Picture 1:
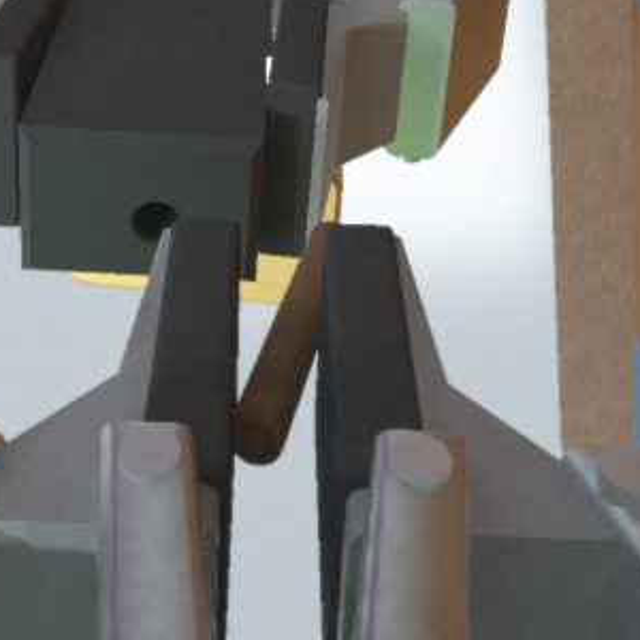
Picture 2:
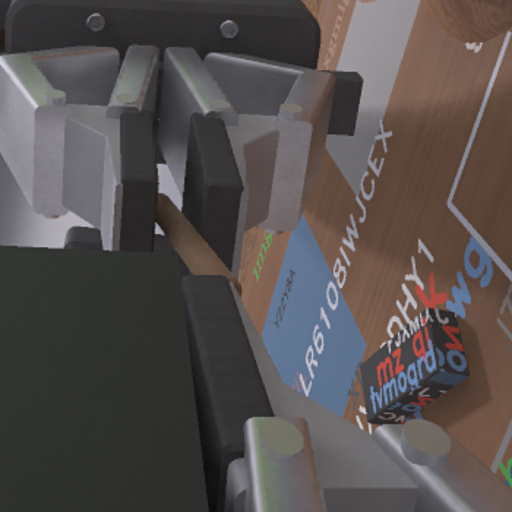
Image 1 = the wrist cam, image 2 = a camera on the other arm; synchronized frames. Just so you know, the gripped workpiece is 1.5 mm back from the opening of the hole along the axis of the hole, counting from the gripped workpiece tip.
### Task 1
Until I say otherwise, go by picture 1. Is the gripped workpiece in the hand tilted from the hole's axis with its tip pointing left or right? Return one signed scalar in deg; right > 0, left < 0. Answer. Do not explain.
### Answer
14
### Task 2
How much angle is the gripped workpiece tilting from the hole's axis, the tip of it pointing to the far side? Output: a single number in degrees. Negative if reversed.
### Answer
10
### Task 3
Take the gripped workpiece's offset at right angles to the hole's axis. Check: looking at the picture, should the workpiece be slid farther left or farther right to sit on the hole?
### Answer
Farther left
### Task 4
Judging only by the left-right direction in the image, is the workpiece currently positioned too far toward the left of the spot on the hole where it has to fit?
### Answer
No
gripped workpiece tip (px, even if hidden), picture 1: (331, 239)
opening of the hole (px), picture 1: (156, 223)
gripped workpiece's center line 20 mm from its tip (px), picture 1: (295, 333)
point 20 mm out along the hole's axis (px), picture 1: (136, 349)
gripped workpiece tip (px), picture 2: (227, 294)
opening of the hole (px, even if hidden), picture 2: (95, 292)
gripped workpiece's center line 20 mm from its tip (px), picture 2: (185, 239)
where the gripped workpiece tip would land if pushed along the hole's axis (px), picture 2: (229, 300)
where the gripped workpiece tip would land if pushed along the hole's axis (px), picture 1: (331, 231)
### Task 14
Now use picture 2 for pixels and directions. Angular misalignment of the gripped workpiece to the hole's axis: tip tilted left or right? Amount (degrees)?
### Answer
15° right
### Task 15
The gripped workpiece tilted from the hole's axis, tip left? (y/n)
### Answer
no
